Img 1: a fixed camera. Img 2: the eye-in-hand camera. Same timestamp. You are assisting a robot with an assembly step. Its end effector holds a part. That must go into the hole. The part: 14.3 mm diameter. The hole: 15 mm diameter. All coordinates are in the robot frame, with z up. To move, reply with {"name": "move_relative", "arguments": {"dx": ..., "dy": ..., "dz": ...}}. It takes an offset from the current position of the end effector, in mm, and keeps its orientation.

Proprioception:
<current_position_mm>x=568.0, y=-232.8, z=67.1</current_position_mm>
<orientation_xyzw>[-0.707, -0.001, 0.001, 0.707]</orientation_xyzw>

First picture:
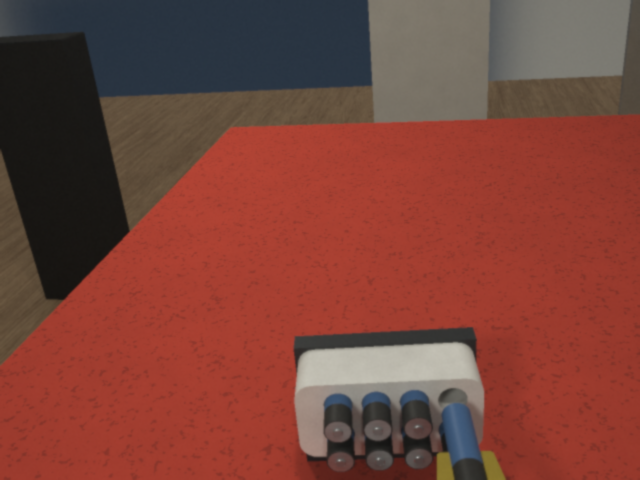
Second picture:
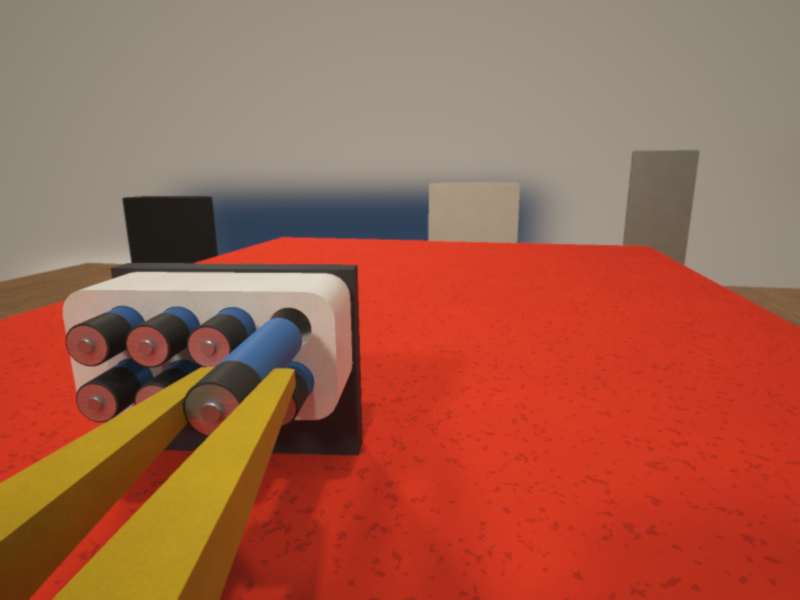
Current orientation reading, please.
[-0.707, -0.001, 0.001, 0.707]
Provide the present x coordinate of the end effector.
568.0
